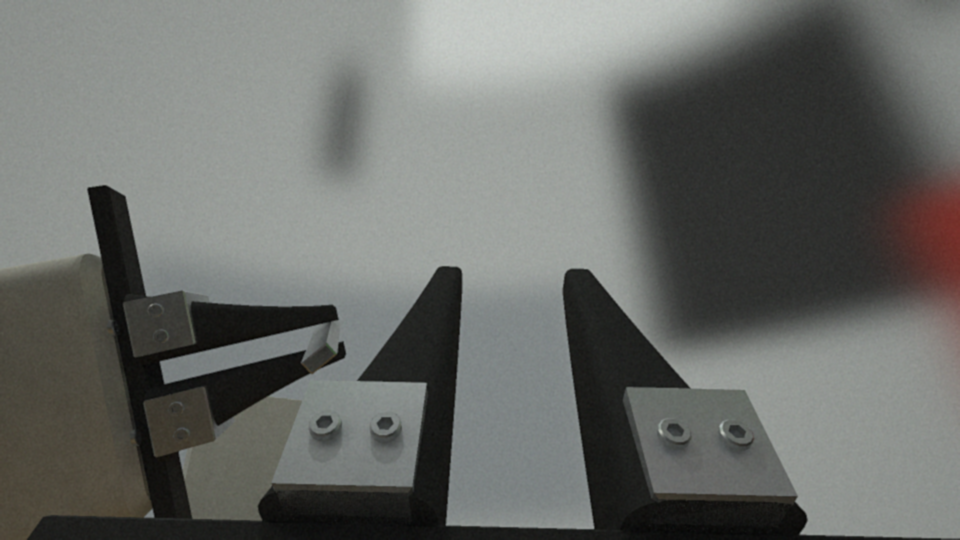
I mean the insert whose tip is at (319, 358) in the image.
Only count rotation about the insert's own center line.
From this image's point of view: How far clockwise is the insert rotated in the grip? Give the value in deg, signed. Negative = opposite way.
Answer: -27.3
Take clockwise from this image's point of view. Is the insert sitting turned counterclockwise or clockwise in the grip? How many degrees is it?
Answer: 27.3 degrees counterclockwise
